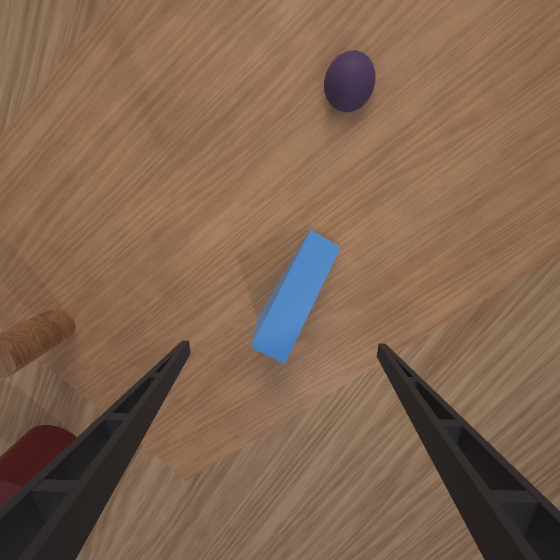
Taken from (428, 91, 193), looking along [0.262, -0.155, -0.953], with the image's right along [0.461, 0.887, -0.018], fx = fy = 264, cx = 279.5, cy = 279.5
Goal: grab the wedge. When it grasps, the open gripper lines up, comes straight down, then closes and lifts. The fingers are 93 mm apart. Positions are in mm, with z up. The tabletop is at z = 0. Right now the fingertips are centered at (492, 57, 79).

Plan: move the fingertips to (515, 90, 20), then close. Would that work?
No.
